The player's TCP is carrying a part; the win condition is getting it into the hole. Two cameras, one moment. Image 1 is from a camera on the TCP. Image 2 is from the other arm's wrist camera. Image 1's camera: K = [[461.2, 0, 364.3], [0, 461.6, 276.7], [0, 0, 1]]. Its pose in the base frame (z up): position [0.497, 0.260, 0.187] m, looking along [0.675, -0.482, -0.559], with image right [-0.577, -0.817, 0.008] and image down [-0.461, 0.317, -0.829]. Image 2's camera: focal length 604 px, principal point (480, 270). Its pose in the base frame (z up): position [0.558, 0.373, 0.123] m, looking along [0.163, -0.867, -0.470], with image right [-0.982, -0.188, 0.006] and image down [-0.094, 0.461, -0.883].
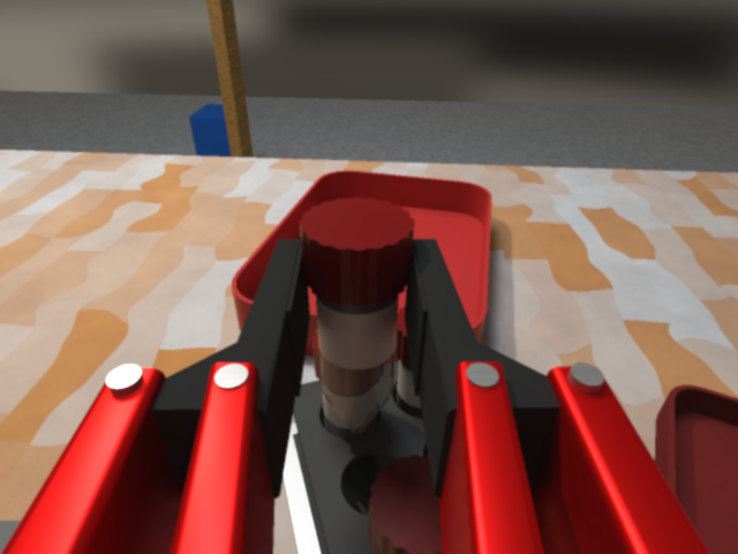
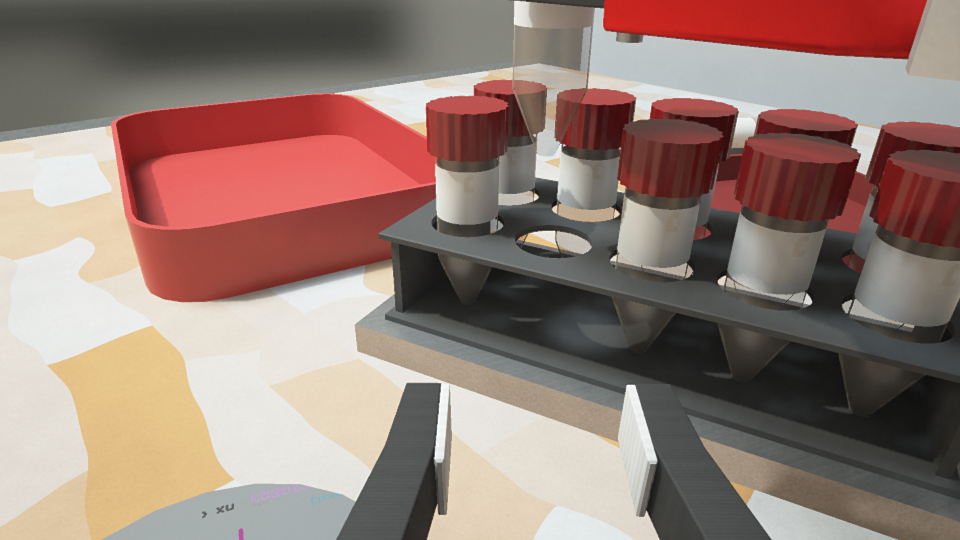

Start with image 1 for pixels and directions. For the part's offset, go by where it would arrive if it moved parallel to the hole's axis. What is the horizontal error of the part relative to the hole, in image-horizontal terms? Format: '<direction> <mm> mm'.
left 6 mm
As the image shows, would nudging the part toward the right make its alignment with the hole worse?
No
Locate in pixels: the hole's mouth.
(376, 481)
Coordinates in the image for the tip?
(357, 426)
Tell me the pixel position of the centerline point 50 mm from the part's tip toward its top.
(357, 289)
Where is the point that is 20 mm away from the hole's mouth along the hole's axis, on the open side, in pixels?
(377, 444)
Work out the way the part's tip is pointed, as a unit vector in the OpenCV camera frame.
[-0.01, 0.83, 0.56]
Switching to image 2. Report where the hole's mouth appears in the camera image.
(553, 240)
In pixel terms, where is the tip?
(545, 153)
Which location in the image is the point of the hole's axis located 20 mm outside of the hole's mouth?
(557, 178)
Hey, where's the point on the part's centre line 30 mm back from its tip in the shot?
(552, 39)
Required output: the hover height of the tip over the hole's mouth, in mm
29 mm
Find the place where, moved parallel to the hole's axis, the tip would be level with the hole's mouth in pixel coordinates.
(540, 246)
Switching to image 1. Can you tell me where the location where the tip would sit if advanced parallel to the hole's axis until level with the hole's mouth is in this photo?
(357, 481)
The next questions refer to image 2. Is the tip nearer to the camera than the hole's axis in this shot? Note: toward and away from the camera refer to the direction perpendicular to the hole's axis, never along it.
yes
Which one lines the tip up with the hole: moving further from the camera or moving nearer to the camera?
further
